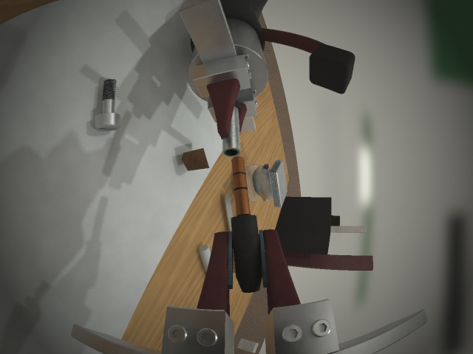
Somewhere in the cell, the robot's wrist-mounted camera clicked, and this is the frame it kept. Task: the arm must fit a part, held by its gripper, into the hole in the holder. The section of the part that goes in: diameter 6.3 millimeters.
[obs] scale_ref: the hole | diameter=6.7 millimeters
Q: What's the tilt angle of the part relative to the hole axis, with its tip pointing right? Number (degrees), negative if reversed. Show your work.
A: Tip at [237, 158]
50 mm back along its center line: [248, 262]
If it were straight, that would be at [241, 262]
The difference has a component of 6.3 px right
At about 2.35 px/mm, that's 6.3 / 2.35 = 2.7 mm
Its tail end leans asin(2.7 / 50) = 3° that way, so its tip points left
So: -3
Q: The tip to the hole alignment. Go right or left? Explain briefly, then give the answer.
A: Tip at [237, 158], hole at [231, 152]
Gap along the axis ≈ 6.9 mm
Pushed straight in, it lands at [237, 146]
Its miss has a component of 5.7 px right
Scale that way ≈ 1.88 px/mm
Offset = 5.7 / 1.88 = 3.0 mm
So: Left
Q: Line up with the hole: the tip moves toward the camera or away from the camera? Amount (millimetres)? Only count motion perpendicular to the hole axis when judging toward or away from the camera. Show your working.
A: Tip at [237, 158], hole at [231, 152]
Gap along the axis ≈ 6.9 mm
Pushed straight in, it lands at [237, 146]
Its miss has a component of 5.6 px toward the camera
Scale that way ≈ 0.97 px/mm
Offset = 5.6 / 0.97 = 5.8 mm
So: 5.8 mm away
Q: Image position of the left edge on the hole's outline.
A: [225, 152]
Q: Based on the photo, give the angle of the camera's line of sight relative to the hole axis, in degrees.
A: 59
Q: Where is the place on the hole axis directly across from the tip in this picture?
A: [231, 163]
